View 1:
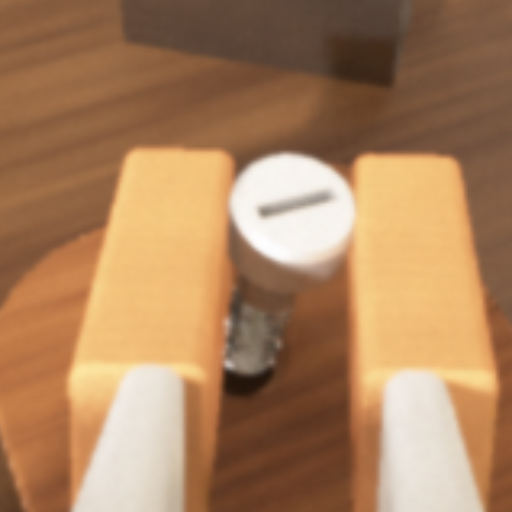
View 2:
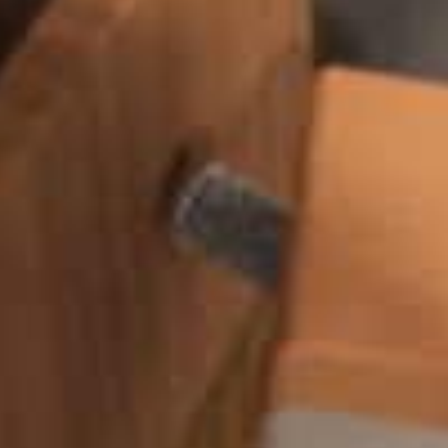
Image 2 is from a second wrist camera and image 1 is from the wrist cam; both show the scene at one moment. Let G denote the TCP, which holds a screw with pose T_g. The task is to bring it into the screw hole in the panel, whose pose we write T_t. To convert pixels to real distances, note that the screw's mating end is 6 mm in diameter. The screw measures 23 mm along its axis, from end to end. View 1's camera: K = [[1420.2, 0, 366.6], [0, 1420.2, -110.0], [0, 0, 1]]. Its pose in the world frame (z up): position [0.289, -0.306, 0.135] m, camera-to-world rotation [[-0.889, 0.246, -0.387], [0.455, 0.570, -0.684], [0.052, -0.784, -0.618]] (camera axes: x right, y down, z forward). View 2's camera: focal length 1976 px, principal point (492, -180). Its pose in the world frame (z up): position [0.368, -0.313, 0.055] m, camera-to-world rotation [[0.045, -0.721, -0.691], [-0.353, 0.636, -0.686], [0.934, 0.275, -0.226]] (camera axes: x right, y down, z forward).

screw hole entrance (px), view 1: (240, 356)
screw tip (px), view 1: (245, 347)
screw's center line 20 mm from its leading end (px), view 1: (289, 225)
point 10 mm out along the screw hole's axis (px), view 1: (240, 294)
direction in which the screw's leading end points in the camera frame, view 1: [-0.25, 0.74, 0.62]
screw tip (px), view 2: (193, 200)
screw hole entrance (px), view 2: (181, 195)
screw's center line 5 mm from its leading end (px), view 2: (256, 238)
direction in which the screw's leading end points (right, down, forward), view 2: [-0.87, -0.46, 0.19]
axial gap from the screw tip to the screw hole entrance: 1 mm
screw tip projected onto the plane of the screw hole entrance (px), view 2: (184, 197)
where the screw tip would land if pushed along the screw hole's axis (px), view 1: (245, 351)

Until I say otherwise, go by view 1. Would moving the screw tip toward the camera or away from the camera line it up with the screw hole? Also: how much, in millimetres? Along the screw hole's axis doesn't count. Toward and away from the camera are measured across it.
0 mm

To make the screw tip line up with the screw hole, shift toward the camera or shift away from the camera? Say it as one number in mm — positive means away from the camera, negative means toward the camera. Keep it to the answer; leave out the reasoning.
0

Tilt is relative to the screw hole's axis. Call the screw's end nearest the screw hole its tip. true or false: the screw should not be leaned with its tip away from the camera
true

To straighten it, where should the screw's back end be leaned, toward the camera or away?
It should be leaned away from the camera.

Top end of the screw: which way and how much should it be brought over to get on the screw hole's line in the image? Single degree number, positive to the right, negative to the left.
-11°

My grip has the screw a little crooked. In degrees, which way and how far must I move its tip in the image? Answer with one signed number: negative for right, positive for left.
-11°
